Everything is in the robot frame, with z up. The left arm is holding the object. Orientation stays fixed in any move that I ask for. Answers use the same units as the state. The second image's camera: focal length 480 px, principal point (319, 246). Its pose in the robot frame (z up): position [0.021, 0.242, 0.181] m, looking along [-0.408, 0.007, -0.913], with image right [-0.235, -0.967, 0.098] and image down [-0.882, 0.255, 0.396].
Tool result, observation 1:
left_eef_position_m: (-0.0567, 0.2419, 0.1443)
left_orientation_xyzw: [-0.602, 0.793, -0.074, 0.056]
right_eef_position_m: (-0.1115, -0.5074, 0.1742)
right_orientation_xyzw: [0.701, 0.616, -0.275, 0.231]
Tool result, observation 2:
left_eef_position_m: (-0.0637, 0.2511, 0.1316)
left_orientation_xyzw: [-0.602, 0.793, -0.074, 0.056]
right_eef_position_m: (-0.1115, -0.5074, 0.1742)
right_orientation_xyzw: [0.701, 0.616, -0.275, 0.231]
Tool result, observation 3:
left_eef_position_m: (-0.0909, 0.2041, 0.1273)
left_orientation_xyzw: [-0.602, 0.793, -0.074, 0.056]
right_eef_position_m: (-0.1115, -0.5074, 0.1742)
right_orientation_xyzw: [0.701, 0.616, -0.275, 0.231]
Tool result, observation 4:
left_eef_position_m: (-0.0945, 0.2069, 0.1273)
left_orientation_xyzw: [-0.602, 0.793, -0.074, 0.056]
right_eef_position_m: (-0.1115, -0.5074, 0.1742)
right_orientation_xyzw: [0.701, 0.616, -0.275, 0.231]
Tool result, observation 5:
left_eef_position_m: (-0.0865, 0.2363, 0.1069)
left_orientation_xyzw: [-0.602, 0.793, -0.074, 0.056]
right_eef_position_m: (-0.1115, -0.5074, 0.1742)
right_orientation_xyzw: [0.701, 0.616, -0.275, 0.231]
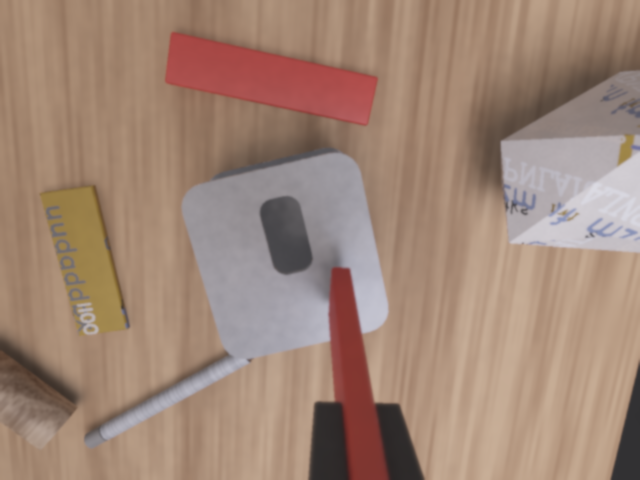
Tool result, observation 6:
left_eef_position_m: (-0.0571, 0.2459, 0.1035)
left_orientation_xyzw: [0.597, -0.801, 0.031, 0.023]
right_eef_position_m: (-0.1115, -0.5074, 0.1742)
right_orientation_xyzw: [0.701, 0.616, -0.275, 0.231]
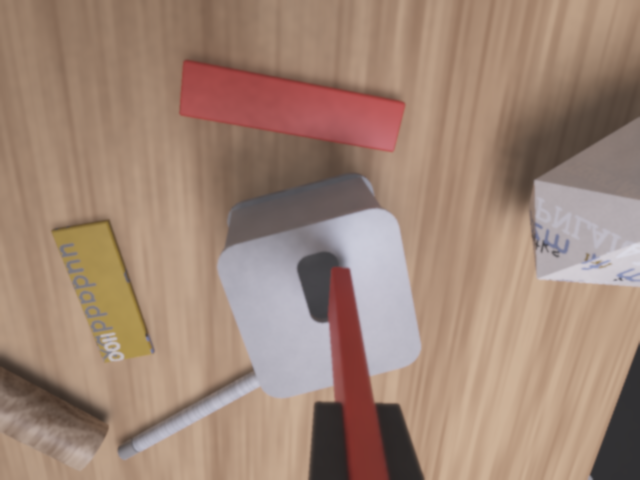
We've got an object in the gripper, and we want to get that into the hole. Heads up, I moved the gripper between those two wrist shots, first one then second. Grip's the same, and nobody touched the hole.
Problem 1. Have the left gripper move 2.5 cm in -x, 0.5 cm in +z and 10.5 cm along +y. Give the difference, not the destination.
(-0.0250, 0.1050, 0.0050)
